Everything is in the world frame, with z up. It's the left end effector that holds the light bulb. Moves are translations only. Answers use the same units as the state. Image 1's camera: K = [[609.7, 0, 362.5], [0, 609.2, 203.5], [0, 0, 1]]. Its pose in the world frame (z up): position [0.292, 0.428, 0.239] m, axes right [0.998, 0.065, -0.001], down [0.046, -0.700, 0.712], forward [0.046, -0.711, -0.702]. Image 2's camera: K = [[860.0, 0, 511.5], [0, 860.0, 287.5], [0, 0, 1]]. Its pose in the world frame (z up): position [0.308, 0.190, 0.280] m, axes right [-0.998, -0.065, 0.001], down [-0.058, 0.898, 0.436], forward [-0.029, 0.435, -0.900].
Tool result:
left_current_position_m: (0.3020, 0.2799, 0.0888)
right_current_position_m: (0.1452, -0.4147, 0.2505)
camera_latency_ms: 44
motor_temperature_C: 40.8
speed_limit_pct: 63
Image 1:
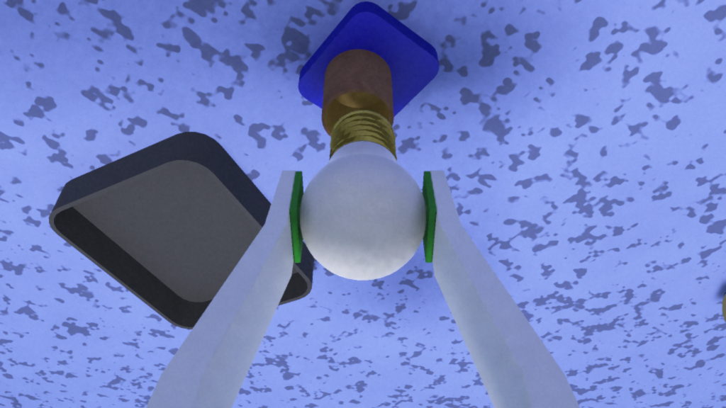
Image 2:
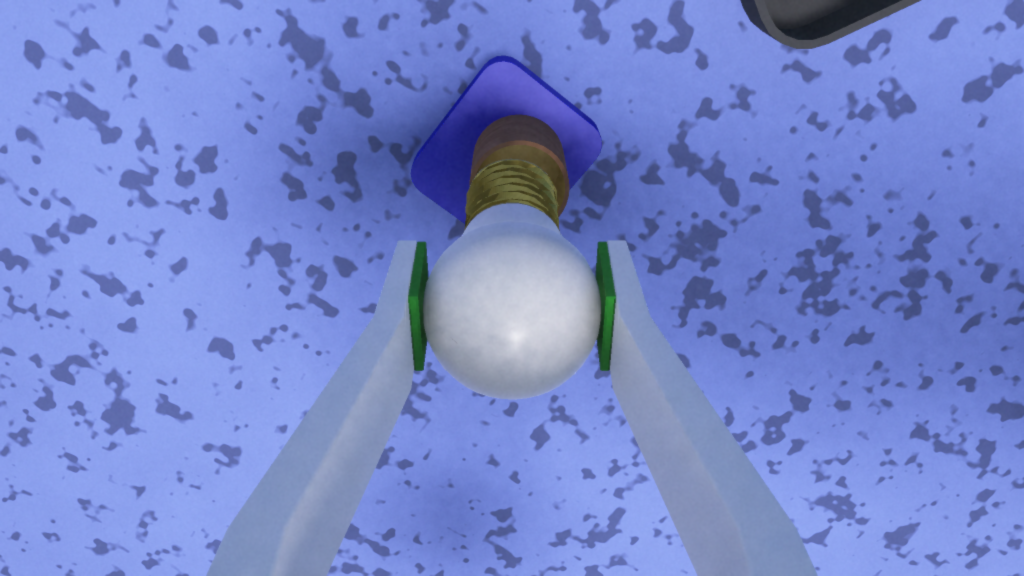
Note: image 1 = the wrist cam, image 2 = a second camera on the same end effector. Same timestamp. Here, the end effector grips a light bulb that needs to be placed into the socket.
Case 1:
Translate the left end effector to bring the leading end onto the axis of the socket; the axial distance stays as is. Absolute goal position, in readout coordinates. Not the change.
(0.2997, 0.2810, 0.0888)
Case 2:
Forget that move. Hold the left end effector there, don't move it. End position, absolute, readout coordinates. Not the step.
(0.3020, 0.2799, 0.0888)
